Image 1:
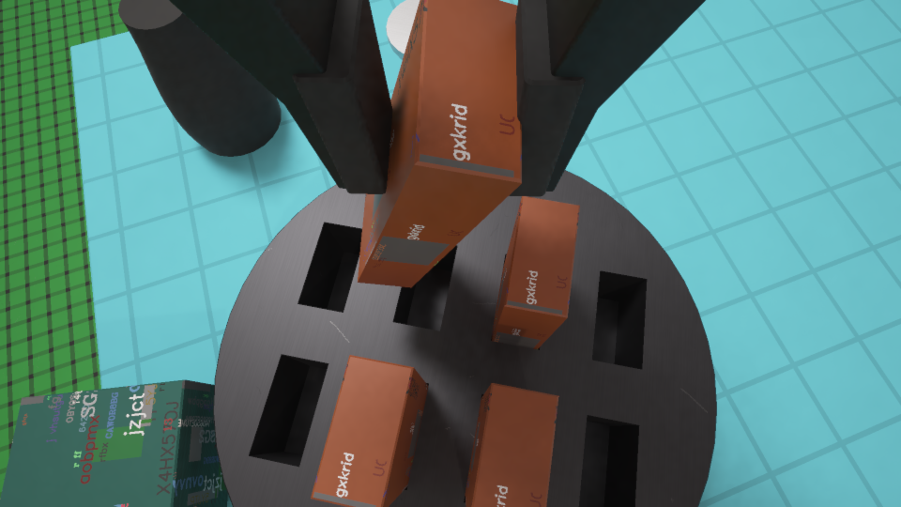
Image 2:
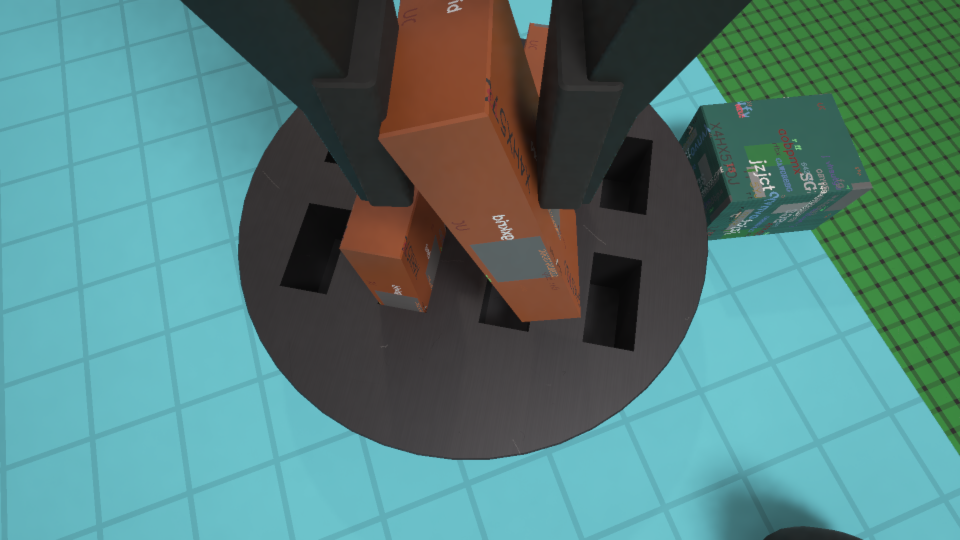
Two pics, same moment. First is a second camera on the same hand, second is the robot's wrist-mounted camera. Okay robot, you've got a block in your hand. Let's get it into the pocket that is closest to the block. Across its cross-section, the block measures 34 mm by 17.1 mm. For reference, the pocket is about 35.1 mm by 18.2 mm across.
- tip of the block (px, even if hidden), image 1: [388, 234]
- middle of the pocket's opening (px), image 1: [426, 282]
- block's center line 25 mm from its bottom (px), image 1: [402, 207]
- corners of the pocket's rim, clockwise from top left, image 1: [413, 237], [457, 245], [439, 331], [392, 322]
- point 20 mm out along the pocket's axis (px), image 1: [422, 265]
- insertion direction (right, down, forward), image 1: [0.00, 0.35, 0.94]
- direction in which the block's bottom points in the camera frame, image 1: [-0.30, 0.26, 0.92]
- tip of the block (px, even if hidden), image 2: [550, 267]
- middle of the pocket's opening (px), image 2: [511, 281]
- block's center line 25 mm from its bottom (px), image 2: [530, 227]
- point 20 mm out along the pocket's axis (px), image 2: [514, 261]
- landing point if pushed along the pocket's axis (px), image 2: [540, 298]
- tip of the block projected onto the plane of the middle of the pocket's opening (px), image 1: [400, 266]
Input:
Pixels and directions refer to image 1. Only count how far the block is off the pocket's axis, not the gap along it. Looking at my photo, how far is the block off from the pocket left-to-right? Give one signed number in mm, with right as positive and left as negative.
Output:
-8 mm
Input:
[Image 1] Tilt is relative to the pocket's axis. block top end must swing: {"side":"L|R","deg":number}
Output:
{"side":"L","deg":15}
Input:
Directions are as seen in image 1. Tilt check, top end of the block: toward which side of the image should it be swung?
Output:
Left
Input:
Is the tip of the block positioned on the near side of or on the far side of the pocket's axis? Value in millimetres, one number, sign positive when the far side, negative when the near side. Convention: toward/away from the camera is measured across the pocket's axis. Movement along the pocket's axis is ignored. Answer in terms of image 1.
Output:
9
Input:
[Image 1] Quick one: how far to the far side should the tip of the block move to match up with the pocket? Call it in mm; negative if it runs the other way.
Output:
-9
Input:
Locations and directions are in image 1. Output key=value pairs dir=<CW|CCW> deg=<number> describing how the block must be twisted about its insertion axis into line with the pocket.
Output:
dir=CW deg=10
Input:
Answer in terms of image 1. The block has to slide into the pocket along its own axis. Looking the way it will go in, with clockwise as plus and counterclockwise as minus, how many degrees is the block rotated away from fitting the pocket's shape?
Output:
-10°
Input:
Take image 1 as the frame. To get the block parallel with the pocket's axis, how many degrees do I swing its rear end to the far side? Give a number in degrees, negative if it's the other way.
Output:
10
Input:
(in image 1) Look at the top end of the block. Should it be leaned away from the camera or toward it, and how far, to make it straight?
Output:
Away from the camera, 10 degrees
